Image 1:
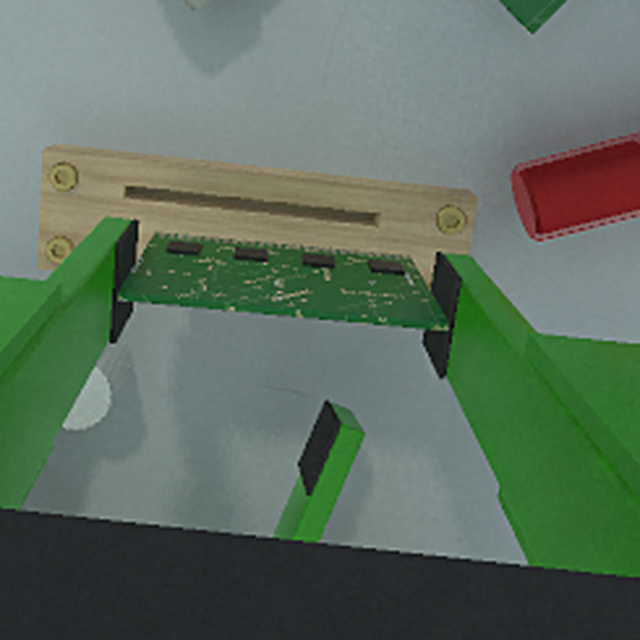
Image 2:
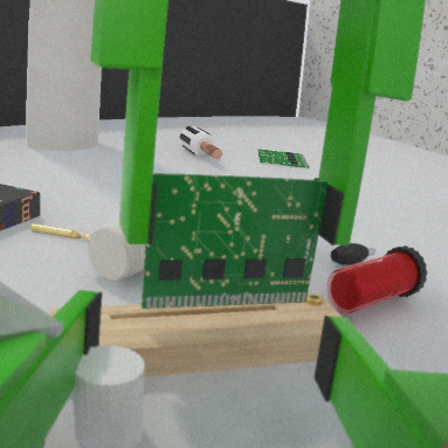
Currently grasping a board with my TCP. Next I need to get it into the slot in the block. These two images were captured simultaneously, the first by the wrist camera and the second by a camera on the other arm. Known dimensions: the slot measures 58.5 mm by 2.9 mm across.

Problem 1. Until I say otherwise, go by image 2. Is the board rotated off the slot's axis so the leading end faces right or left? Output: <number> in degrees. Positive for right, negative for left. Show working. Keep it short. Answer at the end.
Leading end at (227, 304)
30 mm back along its center line: (239, 217)
If it were straight, that would be at (236, 217)
The difference has a component of 2.2 px right
At about 3.25 px/mm, that's 2.2 / 3.25 = 0.7 mm
Its tail end leans asin(0.7 / 30) = 1° that way, so its leading end points left
Answer: -1
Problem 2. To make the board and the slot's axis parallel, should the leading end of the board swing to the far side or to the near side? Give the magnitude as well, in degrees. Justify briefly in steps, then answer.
If it were straight, the board would be seen about 64° from end-on
It's seen about 65° from end-on
Its tail end leans 65 - 64 = 1° to the far side, so its leading end points to the near side
Answer: far side, 1°
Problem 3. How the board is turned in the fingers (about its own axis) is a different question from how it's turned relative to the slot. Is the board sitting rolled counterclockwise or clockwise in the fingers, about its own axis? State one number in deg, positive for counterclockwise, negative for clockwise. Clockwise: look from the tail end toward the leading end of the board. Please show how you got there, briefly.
Across its leading end, its midline runs from (144, 307) to (302, 301)
Square in the fingers, that would run from (143, 307) to (303, 302)
So it's rolled about 1° counterclockwise
Answer: 1
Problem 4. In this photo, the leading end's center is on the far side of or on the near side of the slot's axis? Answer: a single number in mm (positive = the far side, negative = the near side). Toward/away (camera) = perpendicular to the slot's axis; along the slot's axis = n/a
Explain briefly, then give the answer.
Image 2: leading end at (227, 304), slot at (196, 311)
Image 1: leading end at (281, 247), slot at (250, 206)
Let g be the gap along the axis, d the offset away from image 2's camera, and s the offset to the right in image 2
s ≈ 10.0 mm
In image 2 it looks 3.2 mm out along the axis: 0.89 g + 0.46 d - 0.01 s = 3.2
In image 1 it looks 6.8 mm out along the axis: 0.22 g - 0.96 d + 0.16 s = 6.8
Solving: g = 5.8 mm, d = -4.1 mm
Answer: -4.1
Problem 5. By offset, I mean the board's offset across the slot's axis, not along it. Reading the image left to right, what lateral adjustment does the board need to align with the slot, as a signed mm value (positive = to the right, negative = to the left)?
-10.0 mm
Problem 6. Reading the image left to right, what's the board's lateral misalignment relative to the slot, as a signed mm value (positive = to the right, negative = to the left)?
+10.0 mm
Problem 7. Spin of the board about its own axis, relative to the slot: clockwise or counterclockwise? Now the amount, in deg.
counterclockwise, 1°
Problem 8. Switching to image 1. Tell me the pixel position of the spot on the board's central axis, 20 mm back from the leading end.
(282, 273)
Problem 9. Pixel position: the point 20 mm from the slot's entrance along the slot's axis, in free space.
(245, 227)
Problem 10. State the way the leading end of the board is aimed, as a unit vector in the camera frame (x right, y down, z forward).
[0.03, -0.21, 0.98]
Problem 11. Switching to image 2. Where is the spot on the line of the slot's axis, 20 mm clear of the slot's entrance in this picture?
(201, 257)
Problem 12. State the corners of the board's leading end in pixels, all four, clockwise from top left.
(143, 306), (301, 300), (303, 302), (144, 308)
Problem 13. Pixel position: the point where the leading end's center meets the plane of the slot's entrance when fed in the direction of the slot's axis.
(225, 320)
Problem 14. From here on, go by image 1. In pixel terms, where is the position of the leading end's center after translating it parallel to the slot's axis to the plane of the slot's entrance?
(282, 240)
